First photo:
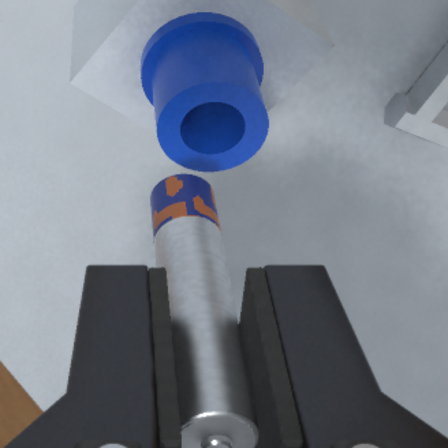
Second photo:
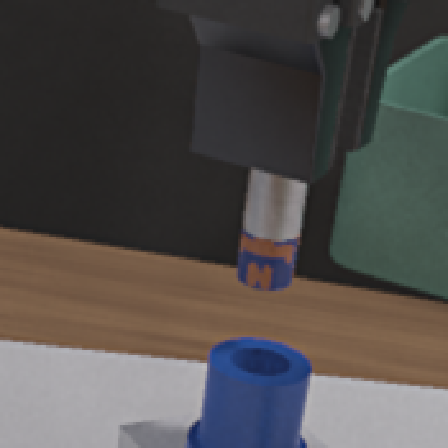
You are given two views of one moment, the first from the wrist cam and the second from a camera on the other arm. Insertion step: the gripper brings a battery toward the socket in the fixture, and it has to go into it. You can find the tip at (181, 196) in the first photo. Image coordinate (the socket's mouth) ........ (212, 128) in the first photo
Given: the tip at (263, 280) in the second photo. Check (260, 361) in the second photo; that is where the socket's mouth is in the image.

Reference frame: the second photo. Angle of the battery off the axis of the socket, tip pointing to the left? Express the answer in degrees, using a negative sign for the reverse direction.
0
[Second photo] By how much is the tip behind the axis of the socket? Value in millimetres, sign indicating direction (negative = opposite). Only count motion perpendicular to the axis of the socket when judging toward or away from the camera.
+7
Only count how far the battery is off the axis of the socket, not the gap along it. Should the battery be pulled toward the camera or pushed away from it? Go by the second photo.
pulled
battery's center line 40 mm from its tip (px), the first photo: (211, 412)
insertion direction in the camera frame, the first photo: [0.00, -0.54, 0.84]
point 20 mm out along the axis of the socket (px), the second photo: (276, 263)
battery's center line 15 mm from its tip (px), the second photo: (274, 205)
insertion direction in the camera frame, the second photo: [-0.12, 0.86, 0.50]
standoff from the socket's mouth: 13 mm
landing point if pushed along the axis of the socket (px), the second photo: (253, 343)
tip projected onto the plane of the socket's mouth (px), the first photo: (175, 147)
